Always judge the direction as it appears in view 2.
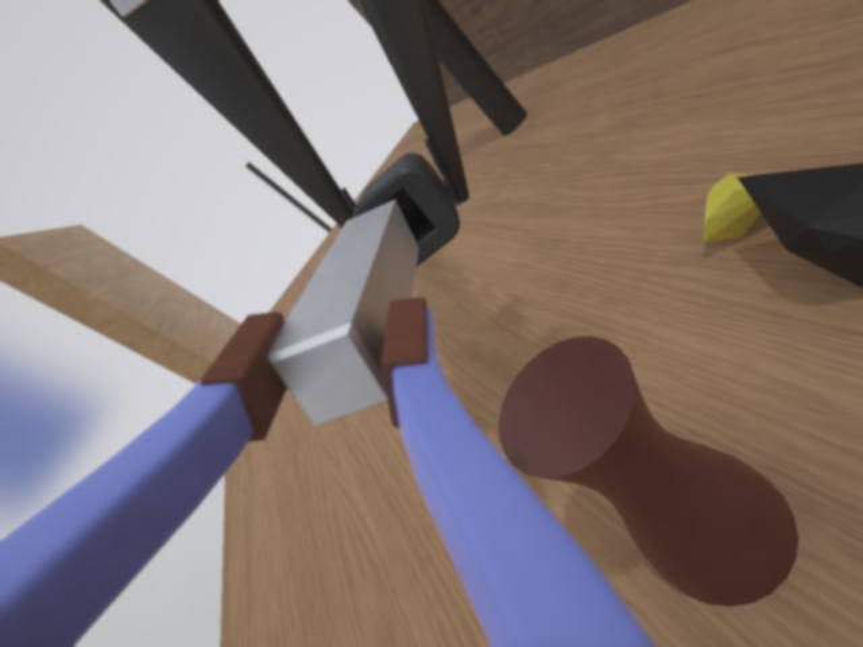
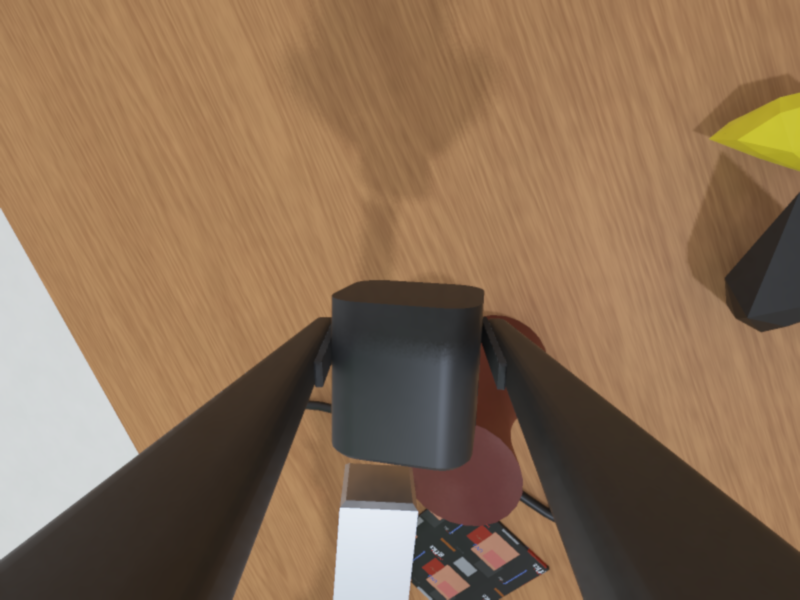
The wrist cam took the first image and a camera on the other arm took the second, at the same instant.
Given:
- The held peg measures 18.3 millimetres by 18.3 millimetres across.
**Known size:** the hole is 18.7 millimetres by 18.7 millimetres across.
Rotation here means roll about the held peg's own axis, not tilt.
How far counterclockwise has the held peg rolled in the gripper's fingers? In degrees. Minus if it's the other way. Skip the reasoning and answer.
-18
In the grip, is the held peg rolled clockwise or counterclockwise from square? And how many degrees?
18° clockwise
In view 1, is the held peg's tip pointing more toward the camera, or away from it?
away
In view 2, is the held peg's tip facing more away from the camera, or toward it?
toward
